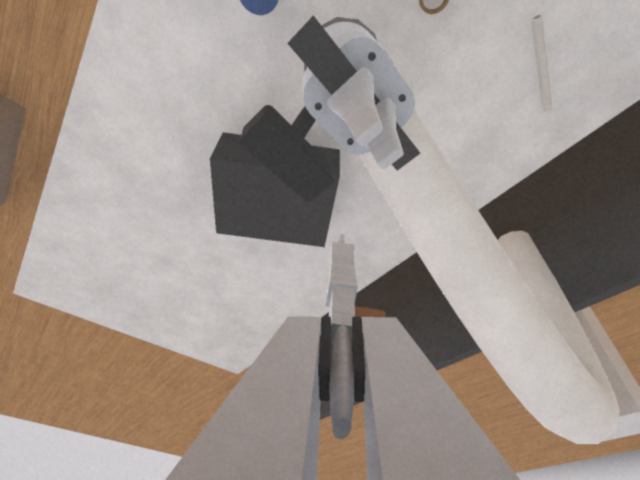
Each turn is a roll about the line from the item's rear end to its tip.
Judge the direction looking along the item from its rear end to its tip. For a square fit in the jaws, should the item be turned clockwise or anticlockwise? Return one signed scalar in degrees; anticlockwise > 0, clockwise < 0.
10
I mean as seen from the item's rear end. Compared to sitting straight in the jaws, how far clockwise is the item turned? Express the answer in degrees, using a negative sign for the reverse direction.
10
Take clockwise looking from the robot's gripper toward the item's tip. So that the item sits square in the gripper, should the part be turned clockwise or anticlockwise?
anticlockwise
